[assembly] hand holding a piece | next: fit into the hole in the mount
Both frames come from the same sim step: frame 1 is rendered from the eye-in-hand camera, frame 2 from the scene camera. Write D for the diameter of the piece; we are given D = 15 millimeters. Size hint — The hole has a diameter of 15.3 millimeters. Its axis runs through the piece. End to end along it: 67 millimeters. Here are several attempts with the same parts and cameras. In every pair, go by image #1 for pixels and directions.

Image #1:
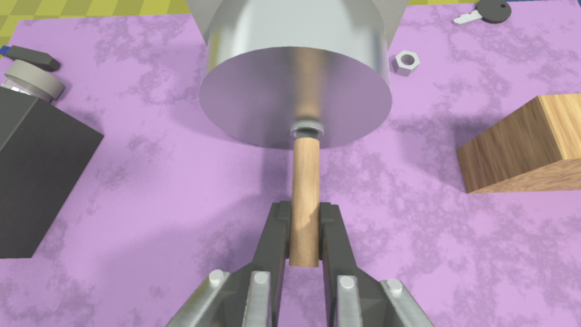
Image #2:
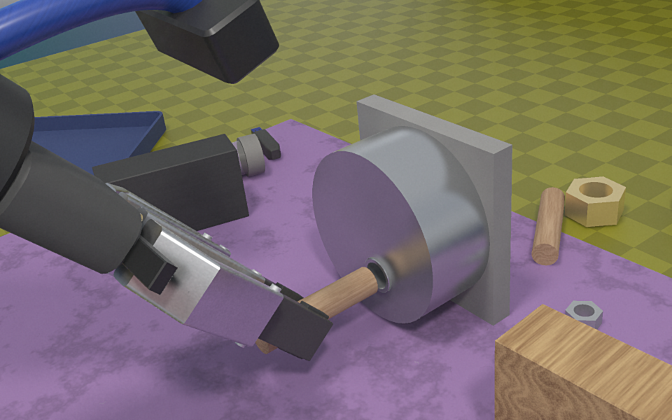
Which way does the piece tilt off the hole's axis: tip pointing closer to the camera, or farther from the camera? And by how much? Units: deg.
0°
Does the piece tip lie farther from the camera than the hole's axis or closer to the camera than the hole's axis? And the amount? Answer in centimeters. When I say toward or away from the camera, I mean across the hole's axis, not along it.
0.00 cm
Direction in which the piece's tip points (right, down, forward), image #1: [0.04, -0.94, 0.33]

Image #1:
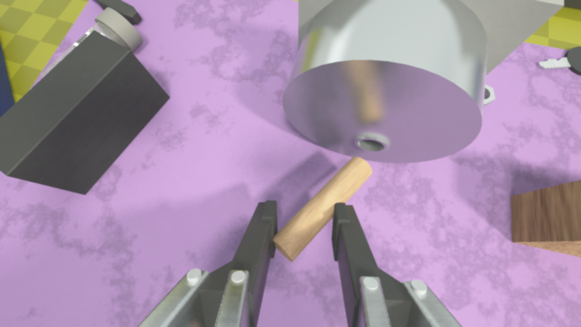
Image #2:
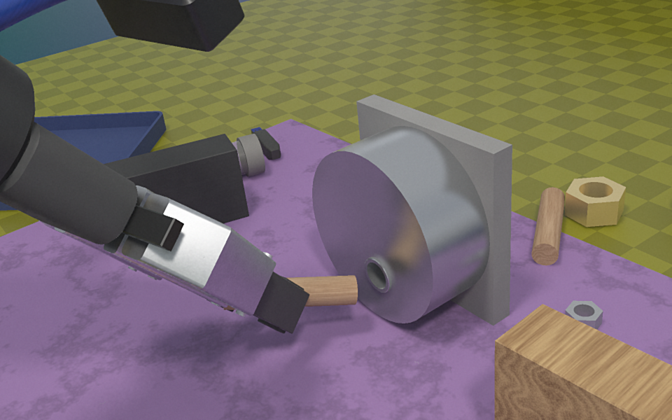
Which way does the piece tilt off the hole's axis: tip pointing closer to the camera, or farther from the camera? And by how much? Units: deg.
16° farther
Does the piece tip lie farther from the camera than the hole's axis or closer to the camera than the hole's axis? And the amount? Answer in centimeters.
0.30 cm farther
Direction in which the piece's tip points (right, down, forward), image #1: [0.69, -0.62, 0.37]

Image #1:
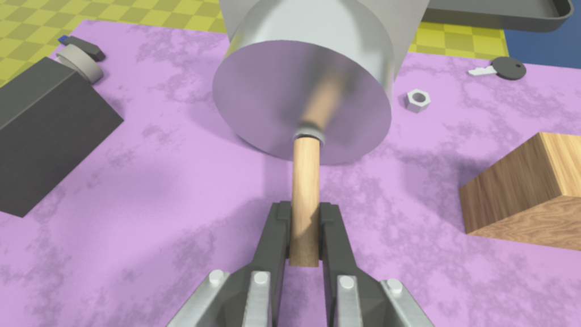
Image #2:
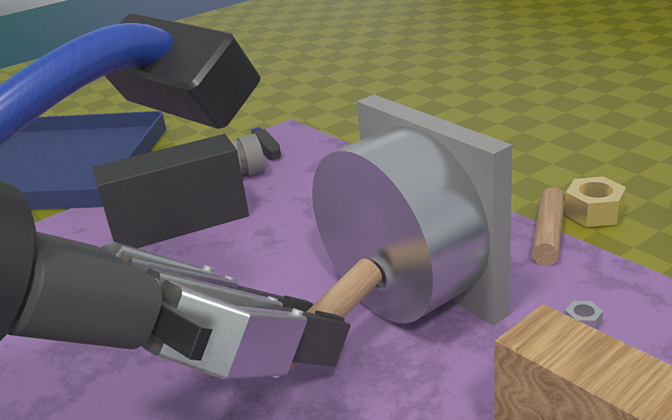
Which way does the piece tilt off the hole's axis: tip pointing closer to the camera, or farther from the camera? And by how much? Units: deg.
9° closer
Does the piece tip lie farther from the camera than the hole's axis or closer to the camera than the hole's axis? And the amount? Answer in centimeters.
0.47 cm closer
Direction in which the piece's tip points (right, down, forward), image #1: [0.04, -0.94, 0.33]
